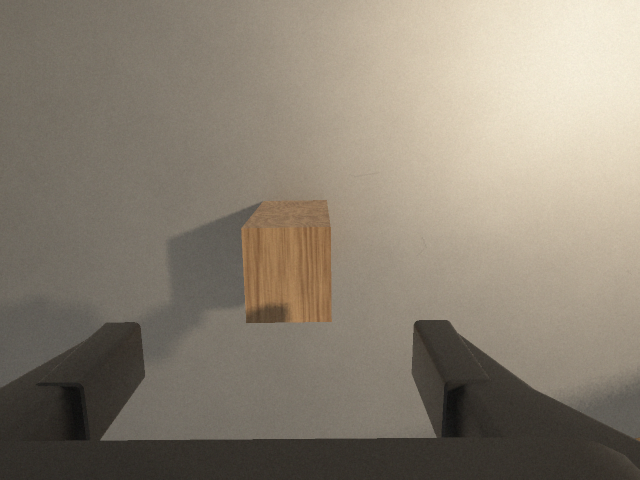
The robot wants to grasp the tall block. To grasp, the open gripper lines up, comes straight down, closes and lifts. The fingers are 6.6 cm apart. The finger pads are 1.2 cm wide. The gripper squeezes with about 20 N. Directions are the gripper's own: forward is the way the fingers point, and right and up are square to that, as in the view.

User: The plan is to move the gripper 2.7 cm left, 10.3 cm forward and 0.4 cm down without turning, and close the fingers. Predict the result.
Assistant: A finger hits the tall block on the way in.
